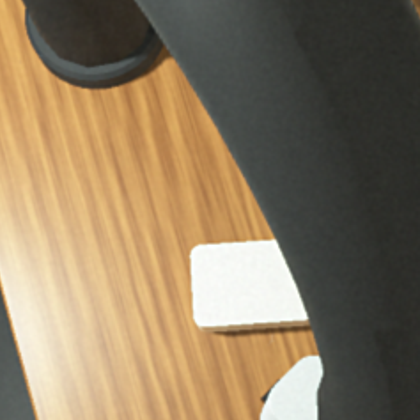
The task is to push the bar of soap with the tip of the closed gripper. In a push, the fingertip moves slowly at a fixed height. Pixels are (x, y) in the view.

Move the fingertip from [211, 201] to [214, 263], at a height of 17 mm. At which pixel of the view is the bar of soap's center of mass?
[256, 285]

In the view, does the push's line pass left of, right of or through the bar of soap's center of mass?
Left of it

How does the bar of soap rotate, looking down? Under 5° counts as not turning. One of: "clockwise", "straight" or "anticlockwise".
anticlockwise
